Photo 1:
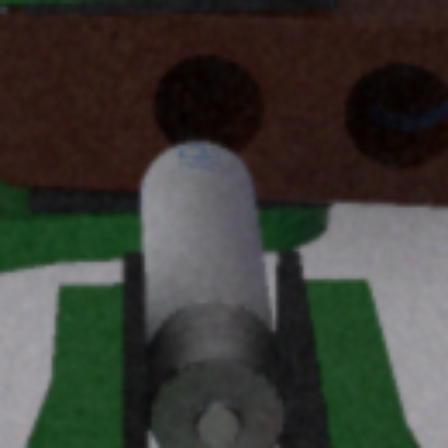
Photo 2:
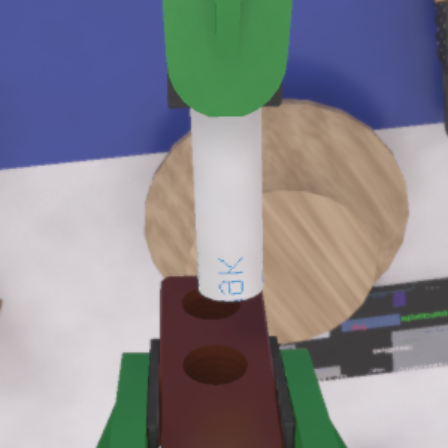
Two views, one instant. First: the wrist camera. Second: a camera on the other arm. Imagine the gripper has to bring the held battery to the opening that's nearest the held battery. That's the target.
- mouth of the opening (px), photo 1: (208, 107)
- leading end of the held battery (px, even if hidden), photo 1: (197, 193)
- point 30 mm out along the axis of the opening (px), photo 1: (164, 238)
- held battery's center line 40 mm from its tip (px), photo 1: (215, 393)
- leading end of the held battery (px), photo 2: (231, 289)
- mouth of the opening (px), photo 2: (215, 364)
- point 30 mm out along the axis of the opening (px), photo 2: (215, 209)
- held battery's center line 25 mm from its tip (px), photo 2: (226, 137)
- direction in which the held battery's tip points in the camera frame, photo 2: [0.06, 0.88, 0.46]
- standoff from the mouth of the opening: 14.7 mm
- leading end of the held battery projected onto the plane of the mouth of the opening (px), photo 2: (229, 361)
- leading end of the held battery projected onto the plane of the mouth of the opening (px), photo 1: (216, 131)
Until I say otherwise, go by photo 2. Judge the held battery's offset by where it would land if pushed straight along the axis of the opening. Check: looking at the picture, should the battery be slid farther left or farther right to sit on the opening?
Farther left
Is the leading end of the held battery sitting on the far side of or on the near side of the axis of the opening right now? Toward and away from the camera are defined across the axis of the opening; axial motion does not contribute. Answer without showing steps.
far side
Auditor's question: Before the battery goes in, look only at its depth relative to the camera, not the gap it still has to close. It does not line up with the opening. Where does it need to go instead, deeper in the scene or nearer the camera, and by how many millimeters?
Nearer the camera, 0.9 mm
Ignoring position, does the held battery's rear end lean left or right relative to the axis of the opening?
left
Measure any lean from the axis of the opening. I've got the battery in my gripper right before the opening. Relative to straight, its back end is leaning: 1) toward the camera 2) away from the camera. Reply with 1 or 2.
2
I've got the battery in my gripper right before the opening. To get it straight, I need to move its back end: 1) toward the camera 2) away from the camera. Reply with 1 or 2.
1
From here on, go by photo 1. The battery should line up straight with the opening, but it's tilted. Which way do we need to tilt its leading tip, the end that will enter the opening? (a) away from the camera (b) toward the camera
b
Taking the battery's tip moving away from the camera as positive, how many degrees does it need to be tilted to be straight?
-4°
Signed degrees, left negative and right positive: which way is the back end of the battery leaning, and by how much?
+9°
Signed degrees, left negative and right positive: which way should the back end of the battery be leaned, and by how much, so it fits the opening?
-9°
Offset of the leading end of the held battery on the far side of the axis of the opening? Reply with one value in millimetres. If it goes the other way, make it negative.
2.2
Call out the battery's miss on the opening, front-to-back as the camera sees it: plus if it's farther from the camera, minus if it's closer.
+2.2 mm
